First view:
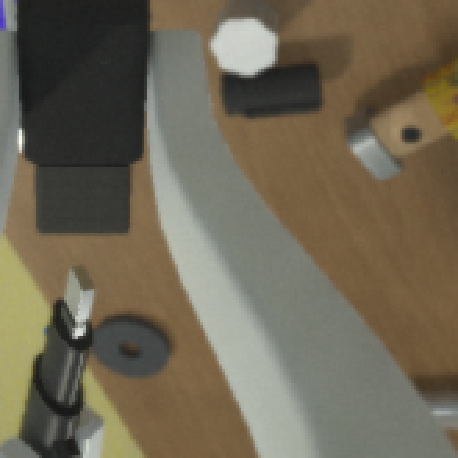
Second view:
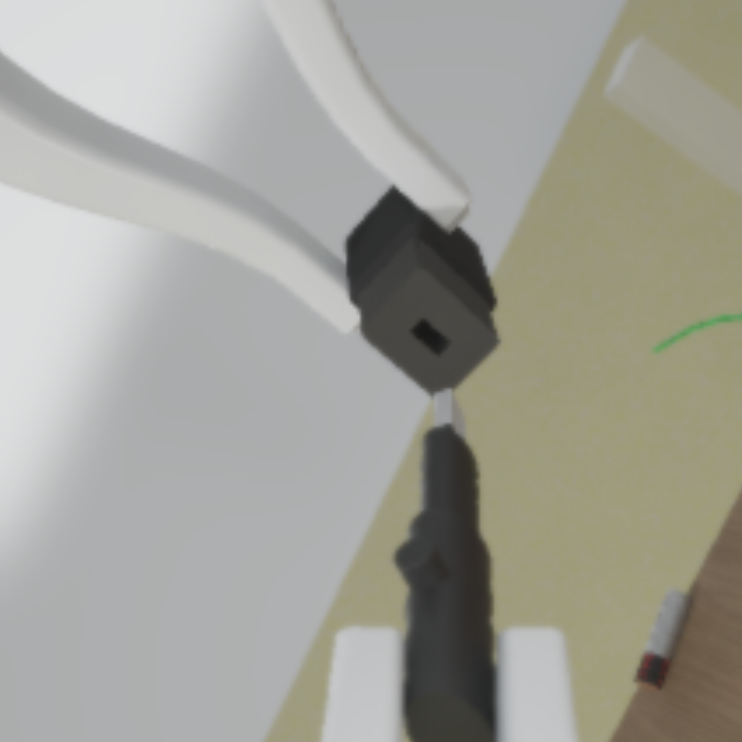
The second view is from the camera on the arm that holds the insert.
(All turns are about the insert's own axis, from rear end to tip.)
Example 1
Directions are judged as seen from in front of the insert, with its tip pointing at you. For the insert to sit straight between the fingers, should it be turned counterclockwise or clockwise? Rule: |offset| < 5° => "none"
counterclockwise
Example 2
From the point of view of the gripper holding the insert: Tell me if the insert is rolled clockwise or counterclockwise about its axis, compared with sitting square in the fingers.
counterclockwise
